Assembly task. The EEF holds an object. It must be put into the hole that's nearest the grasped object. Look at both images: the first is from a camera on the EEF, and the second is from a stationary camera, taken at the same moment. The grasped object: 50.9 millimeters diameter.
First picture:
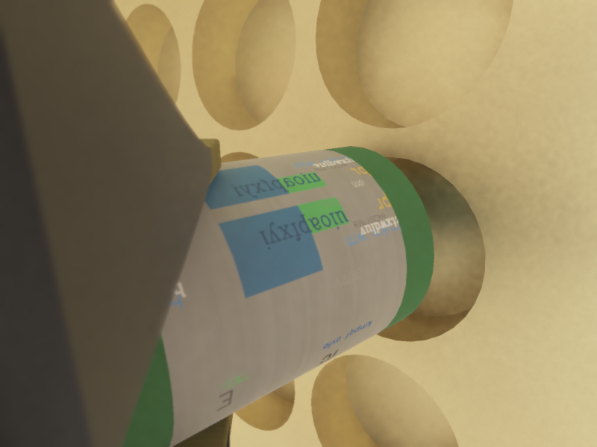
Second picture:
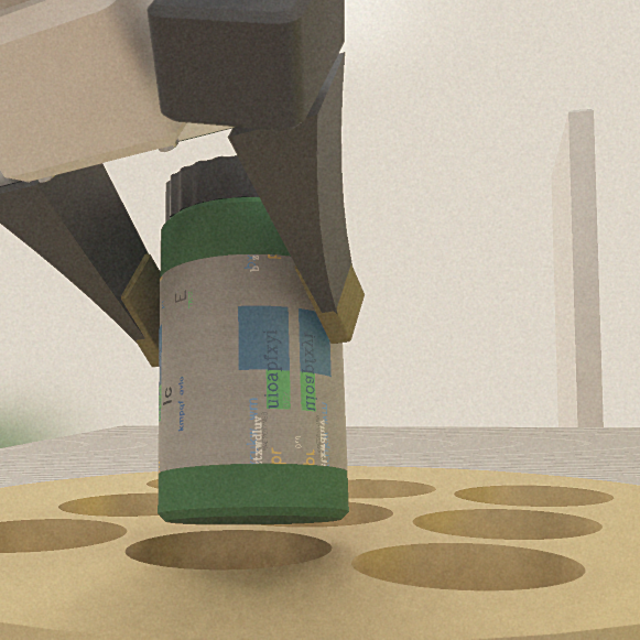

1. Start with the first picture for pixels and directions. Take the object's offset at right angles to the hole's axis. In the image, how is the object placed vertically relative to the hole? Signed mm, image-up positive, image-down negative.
+6.8 mm
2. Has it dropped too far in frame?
No
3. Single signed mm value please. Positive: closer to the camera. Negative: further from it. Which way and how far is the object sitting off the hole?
-2.4
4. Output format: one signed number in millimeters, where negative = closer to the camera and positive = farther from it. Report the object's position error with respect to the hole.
2.4
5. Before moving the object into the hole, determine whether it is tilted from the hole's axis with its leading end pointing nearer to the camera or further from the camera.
Nearer
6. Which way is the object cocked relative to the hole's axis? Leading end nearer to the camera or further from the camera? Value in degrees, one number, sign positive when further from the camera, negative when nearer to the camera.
-12
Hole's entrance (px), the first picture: [386, 251]
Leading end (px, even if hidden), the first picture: [359, 235]
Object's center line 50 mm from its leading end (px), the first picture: [196, 288]
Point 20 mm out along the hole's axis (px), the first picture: [348, 267]
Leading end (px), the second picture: [253, 520]
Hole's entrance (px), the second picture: [228, 547]
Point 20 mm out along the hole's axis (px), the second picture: [227, 471]
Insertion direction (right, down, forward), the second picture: [0.01, 1.00, -0.05]
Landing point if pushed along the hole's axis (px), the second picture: [253, 545]
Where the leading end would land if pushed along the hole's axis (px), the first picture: [371, 232]
